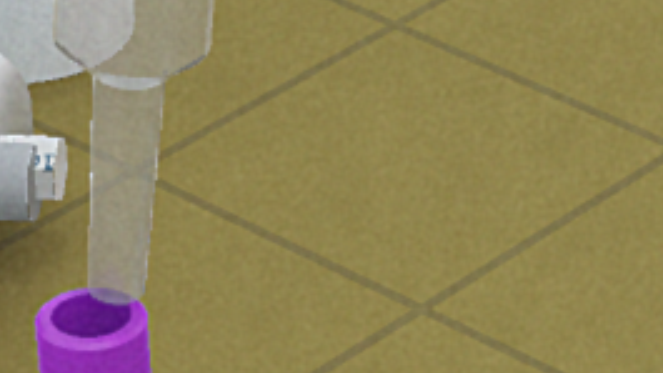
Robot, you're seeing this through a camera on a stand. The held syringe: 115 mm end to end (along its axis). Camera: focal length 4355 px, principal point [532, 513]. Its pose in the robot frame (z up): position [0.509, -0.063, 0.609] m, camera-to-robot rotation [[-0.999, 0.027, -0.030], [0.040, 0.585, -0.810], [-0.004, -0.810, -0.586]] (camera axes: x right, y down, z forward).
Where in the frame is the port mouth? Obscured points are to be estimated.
[91, 315]

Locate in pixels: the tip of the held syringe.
[116, 288]

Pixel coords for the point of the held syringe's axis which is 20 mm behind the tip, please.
[129, 75]

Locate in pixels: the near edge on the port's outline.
[92, 337]

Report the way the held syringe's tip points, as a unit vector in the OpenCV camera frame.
[-0.11, 0.82, 0.57]

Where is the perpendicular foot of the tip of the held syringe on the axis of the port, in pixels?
[90, 311]

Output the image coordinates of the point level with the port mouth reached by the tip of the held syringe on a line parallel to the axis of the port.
[116, 293]

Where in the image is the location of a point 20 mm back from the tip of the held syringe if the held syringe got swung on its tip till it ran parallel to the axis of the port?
[101, 76]

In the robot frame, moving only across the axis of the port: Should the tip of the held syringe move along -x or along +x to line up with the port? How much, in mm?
+x, 2 mm

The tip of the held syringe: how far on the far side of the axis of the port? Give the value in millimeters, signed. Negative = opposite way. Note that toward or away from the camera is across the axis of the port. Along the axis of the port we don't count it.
3

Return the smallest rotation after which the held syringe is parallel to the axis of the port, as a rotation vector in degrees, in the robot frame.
[-1, 6, 0]

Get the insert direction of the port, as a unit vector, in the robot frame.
[0.00, 0.00, -1.00]

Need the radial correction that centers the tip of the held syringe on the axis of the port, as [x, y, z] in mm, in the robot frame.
[1.9, 3.2, 0.0]

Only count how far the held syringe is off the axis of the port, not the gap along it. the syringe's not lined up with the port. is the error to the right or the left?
to the right

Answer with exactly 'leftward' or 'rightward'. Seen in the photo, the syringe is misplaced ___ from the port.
rightward
